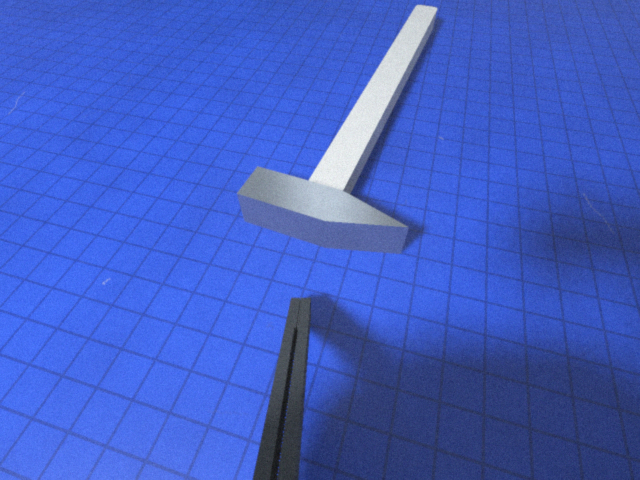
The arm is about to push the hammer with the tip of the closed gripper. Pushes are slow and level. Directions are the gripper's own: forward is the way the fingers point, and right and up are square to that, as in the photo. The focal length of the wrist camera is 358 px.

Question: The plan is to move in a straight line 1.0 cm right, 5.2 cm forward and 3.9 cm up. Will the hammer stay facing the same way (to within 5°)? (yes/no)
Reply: yes

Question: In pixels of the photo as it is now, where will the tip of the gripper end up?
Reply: (324, 197)

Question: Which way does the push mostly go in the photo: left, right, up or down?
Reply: up
